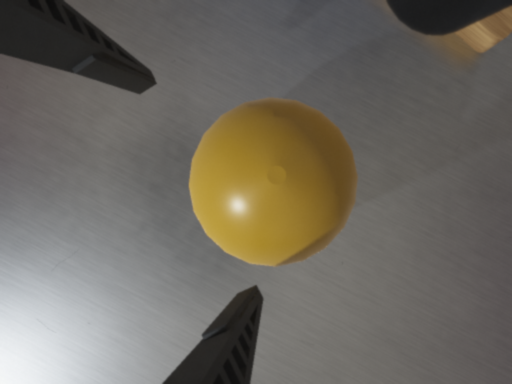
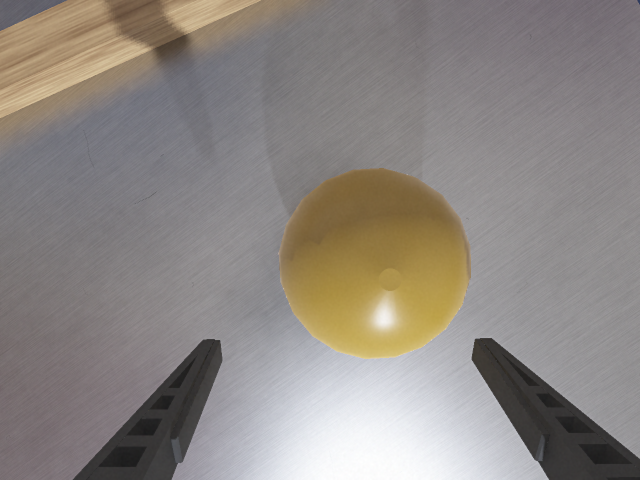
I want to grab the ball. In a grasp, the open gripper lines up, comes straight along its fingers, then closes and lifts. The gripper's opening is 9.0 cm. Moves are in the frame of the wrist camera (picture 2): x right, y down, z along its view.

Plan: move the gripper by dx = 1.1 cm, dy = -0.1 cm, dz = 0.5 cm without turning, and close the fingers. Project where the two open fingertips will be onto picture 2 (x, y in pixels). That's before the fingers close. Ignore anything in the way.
(255, 341) and (495, 340)

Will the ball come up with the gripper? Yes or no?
No

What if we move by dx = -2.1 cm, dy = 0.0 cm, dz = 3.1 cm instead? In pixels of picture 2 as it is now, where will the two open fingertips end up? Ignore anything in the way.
(194, 327) and (394, 326)

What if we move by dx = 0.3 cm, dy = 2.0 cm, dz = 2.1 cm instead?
(243, 381) and (457, 380)
